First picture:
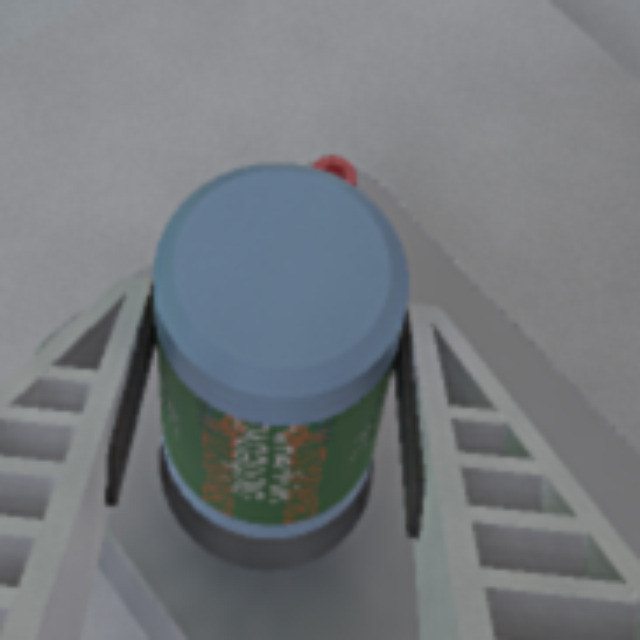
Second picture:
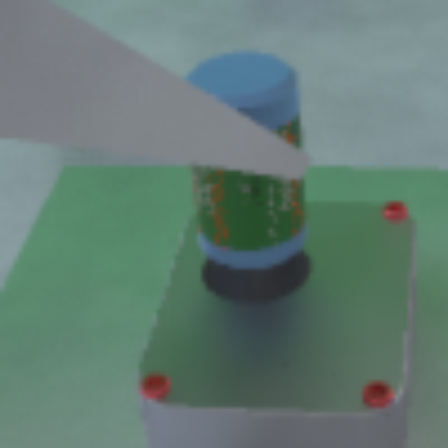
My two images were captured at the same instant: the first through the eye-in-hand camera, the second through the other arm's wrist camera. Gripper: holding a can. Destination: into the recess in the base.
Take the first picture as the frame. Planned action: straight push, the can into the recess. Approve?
Yes. It's lined up and straight, so slide it straight in.
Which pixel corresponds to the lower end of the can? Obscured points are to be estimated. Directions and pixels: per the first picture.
[267, 437]
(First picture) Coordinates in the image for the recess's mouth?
[266, 459]
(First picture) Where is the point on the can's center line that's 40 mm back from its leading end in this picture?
[279, 285]
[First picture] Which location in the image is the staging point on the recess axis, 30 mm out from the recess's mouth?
[273, 359]
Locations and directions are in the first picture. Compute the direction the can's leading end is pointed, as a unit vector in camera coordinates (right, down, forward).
[0.01, 0.61, 0.79]
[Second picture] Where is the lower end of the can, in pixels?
[253, 243]
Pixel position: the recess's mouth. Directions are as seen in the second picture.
[256, 268]
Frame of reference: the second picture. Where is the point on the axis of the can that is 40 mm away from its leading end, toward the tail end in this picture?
[240, 90]
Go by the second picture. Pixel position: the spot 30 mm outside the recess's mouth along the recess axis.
[246, 160]
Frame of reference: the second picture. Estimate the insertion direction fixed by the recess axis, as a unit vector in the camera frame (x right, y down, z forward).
[0.05, 0.72, 0.69]
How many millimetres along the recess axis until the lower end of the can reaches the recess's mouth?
7.4 mm
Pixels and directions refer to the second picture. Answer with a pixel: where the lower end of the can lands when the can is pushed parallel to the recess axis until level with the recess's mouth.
[256, 268]
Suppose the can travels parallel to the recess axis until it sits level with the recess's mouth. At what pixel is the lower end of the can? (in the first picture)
[266, 459]
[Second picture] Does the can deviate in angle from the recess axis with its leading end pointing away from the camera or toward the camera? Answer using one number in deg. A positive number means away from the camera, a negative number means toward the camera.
0
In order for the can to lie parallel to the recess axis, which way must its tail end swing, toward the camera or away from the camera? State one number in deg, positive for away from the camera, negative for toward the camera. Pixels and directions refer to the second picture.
0
